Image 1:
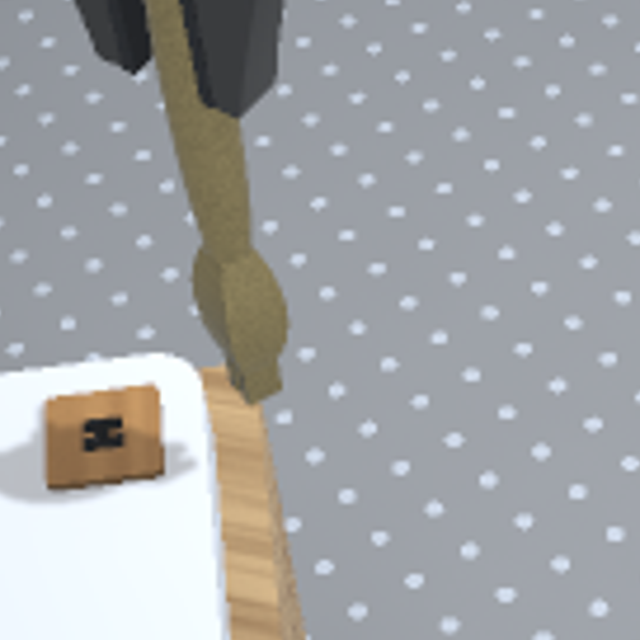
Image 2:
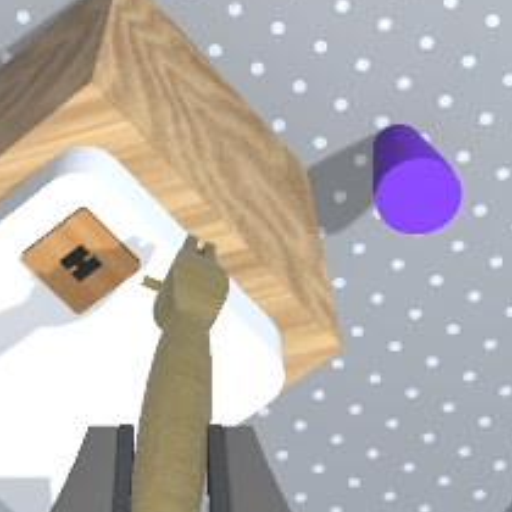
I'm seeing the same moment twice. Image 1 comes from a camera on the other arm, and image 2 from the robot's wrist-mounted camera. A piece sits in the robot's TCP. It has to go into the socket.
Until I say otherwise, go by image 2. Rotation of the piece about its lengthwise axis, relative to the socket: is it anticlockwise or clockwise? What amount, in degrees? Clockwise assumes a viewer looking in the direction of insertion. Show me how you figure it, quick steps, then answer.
Across its tip, its midline runs from [182, 245] to [210, 256]
Matched to the socket, that would run from [186, 240] to [206, 261]
So it's rolled about 26° anticlockwise
Answer: anticlockwise, 26°
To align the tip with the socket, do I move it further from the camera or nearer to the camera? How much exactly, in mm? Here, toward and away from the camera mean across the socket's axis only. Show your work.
Image 2: tip at [196, 250], socket at [80, 263]
Image 1: tip at [256, 388], socket at [102, 433]
Let g be the gap along the axis, d the offset away from image 2's camera, and s the offset to the right in image 2
s ≈ 20.3 mm
In image 2 it looks -5.7 mm out along the axis: 0.53 g + 0.85 d - 0.08 s = -5.7
In image 1 it looks 0.3 mm out along the axis: 0.67 g - 0.4 d - 0.62 s = 0.3
Solving: g = 11.9 mm, d = -12.2 mm
Answer: further, 12.2 mm
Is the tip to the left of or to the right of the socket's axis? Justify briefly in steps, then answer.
Tip at [196, 250], socket at [80, 263]
Gap along the axis ≈ 12.1 mm
Pushed straight in, it lands at [196, 216]
Its miss has a component of 110.6 px to the right
Scale that way ≈ 5.45 px/mm
Offset = 110.6 / 5.45 = 20.3 mm
Answer: right
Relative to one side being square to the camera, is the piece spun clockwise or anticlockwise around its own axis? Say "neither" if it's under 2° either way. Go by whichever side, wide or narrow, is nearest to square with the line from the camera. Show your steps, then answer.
Across its tip, its midline runs from [182, 245] to [210, 256]
Square to the camera, that would run from [181, 248] to [211, 252]
So it's rolled about 17° clockwise
Answer: clockwise
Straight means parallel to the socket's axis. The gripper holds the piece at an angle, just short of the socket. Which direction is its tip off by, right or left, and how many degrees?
Right, 3 degrees
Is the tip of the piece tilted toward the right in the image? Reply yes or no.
yes
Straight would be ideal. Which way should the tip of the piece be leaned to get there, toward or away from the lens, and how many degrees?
Toward the lens, 2°
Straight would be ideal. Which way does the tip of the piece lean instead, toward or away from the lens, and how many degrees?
Away from the lens, 2°
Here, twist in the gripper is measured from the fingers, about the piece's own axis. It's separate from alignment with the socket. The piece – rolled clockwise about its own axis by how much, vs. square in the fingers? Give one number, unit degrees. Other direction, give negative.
23
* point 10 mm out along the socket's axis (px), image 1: [88, 385]
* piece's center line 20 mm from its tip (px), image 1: [234, 273]
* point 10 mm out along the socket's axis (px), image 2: [74, 293]
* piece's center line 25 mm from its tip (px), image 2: [186, 330]
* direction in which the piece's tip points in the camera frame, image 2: [0.08, -0.31, 0.95]
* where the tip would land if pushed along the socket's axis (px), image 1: [267, 446]
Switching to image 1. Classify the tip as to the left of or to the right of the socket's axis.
right
